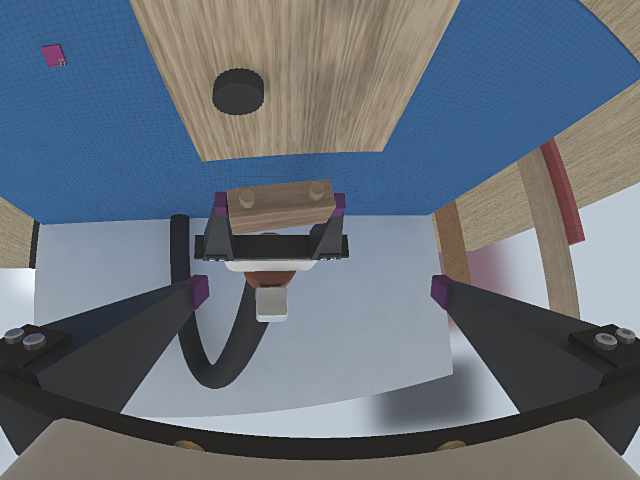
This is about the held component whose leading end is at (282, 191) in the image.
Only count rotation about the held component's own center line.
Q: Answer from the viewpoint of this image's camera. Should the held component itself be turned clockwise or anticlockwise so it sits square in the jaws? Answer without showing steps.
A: Clockwise
